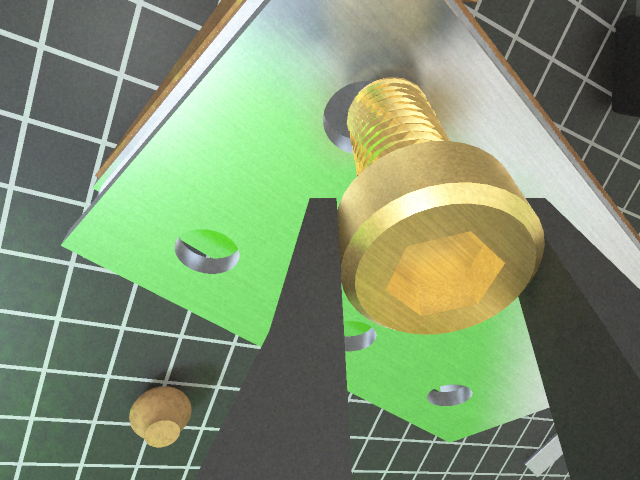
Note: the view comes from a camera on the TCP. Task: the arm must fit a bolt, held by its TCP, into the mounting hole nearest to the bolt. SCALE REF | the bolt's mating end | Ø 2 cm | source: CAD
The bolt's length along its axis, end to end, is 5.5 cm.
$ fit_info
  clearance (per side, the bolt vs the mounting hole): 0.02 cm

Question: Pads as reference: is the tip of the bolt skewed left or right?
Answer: Left
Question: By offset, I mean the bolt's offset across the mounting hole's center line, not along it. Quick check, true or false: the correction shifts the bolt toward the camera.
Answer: False
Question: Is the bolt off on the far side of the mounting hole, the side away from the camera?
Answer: No
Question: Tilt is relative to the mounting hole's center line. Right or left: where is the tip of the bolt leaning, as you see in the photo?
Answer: left
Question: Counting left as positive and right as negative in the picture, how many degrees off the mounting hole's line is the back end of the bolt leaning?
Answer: -4°
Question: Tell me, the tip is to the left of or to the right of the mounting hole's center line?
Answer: Right
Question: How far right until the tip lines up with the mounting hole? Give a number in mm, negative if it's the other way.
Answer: -5.7
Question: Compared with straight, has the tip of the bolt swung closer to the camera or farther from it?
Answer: farther
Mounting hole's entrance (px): [363, 119]
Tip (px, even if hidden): [387, 116]
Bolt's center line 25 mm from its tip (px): [406, 171]
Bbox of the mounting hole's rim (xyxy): [323, 81, 405, 153]
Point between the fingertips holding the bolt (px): [422, 216]
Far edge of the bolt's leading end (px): [392, 149]
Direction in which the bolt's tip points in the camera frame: [-0.05, -0.64, 0.77]
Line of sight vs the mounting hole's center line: 31°
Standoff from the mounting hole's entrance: 3.2 mm
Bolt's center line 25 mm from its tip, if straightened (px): [399, 180]
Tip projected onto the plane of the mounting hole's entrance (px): [386, 109]
